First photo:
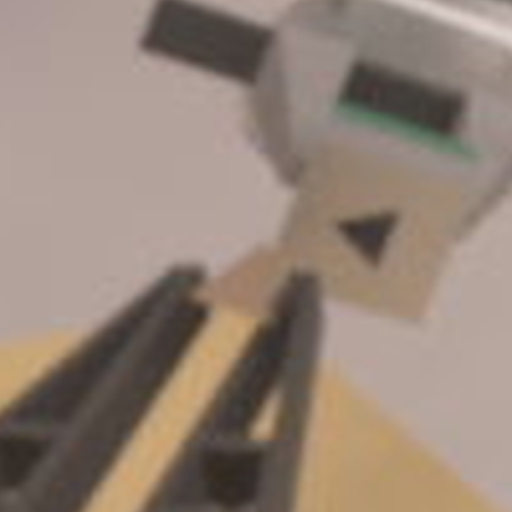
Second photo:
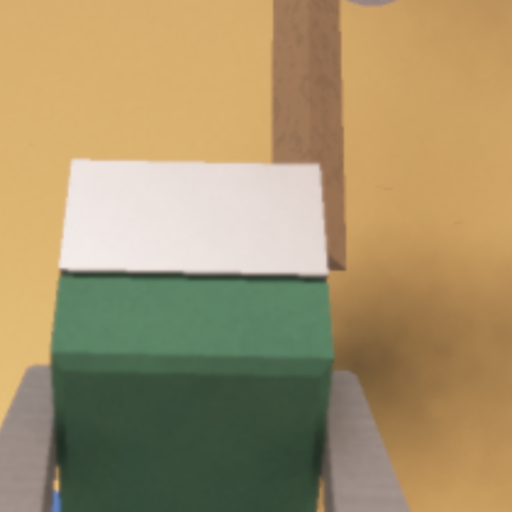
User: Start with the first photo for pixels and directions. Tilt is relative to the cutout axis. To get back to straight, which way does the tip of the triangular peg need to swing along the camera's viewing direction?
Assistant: Toward the camera
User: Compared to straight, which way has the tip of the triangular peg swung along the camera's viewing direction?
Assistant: Away from the camera
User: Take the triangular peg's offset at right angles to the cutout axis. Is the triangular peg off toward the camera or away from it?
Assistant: away
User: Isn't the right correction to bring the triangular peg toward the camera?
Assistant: Yes
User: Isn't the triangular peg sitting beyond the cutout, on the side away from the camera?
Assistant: Yes
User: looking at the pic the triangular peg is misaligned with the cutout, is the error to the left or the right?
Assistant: to the left
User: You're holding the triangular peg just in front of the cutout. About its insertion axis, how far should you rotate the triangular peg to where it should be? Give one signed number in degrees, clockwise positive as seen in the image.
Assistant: +27°
